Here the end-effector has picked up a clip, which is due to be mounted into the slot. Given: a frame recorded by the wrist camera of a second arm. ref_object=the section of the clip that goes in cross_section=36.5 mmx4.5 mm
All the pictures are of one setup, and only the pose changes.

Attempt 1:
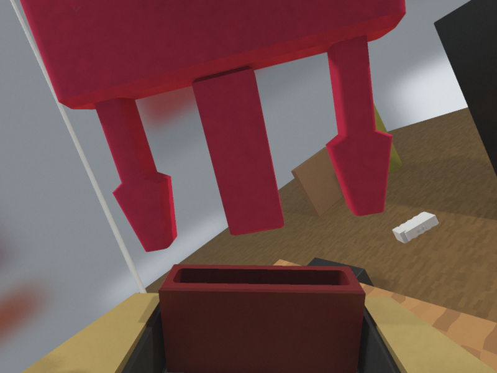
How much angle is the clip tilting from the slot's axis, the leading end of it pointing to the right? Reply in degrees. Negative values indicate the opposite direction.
+12
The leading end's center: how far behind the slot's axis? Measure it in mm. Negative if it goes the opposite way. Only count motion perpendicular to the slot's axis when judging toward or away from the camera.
-16
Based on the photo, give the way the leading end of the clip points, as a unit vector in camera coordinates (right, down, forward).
[0.21, 0.95, 0.24]

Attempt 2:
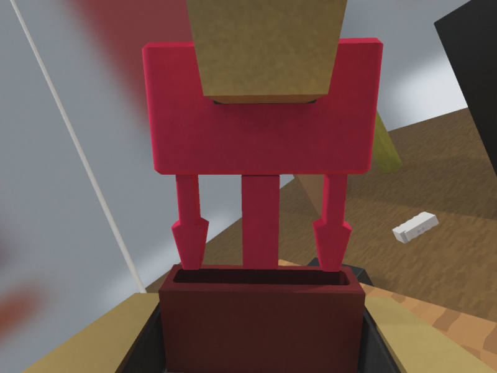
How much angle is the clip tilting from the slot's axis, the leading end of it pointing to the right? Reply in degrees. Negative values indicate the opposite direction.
0
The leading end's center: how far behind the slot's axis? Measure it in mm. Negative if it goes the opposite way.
0
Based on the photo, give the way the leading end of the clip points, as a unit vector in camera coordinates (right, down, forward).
[0.01, 0.97, 0.25]

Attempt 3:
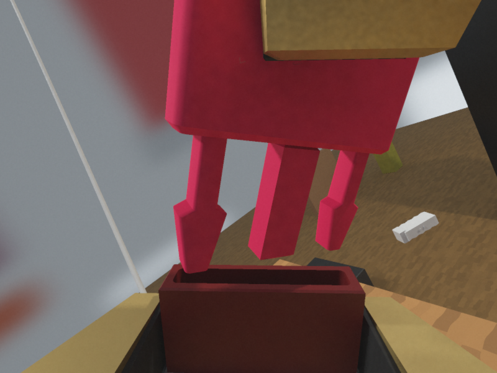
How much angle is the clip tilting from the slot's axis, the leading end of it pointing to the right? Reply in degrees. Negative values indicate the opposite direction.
-11
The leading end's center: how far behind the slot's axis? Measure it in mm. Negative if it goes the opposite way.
-7
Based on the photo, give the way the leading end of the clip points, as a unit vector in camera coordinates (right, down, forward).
[-0.17, 0.94, 0.29]

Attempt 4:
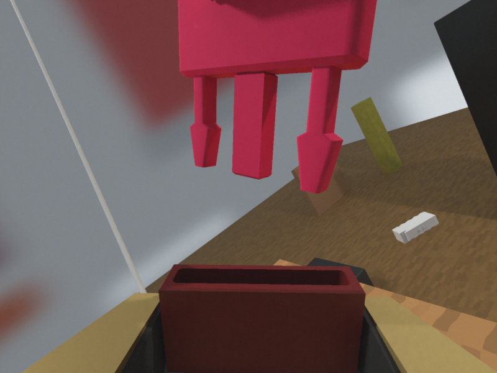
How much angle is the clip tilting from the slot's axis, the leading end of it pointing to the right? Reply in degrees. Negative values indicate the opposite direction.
-3
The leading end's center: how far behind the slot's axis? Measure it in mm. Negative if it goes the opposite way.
+5
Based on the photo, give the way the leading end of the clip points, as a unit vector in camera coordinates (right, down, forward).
[-0.04, 0.96, 0.26]

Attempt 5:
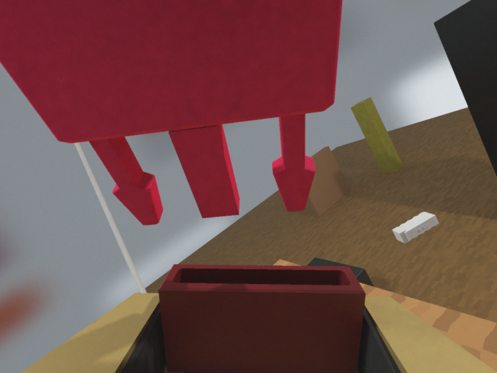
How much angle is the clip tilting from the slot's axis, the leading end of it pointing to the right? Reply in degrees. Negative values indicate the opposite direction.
+8
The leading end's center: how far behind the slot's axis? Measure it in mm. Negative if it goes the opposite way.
0
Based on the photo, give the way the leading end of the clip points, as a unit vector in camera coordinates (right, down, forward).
[0.14, 0.73, 0.67]

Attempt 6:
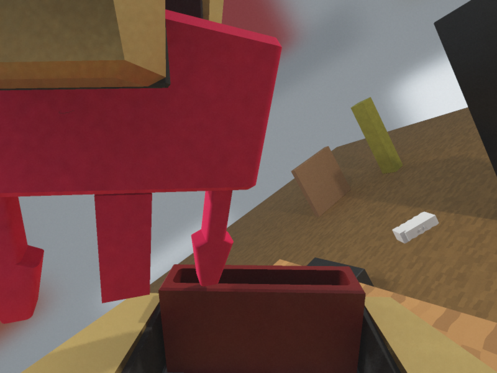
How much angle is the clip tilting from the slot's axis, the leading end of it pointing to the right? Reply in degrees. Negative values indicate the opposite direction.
-8
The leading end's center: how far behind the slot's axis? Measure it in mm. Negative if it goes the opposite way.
-5
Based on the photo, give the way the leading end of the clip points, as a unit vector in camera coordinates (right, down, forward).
[-0.16, 0.91, 0.39]

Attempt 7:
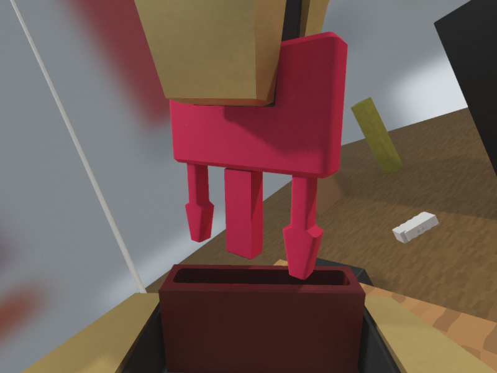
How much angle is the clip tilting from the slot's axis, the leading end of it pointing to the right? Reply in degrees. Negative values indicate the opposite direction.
0
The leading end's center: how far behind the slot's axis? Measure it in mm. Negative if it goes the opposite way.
+6
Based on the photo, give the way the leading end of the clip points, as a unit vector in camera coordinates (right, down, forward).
[0.01, 0.98, 0.22]
